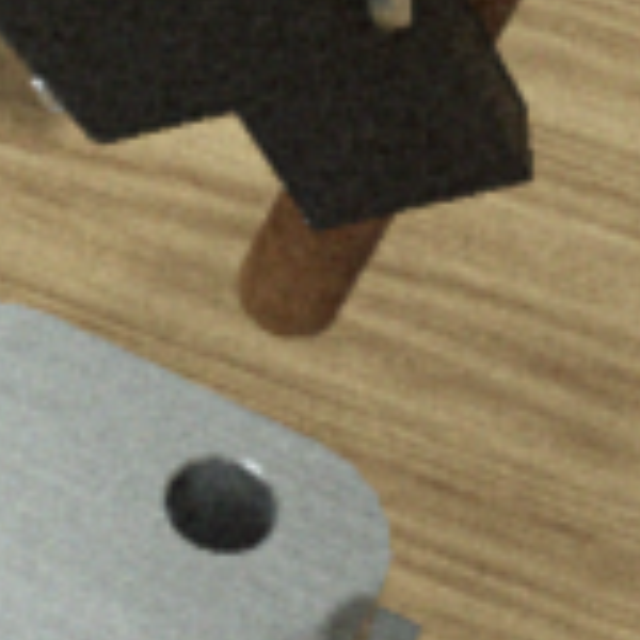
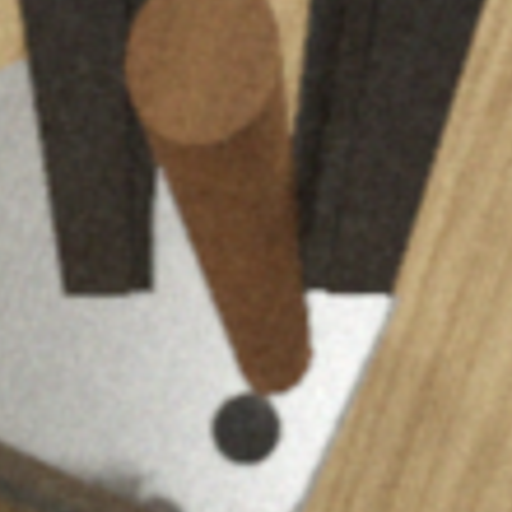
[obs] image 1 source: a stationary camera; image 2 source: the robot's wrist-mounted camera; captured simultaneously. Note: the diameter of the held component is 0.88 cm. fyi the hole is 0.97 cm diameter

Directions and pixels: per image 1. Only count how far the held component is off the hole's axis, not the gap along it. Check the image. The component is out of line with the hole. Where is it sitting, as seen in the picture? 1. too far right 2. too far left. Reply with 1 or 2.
1

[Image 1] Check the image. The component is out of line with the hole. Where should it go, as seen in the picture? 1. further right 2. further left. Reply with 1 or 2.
2

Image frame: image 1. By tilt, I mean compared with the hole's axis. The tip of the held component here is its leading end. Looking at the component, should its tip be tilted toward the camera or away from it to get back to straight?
toward

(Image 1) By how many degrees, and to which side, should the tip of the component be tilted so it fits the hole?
8.1° to the right

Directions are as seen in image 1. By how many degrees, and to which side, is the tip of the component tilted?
8.1° to the left

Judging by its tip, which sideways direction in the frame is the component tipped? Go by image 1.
Left
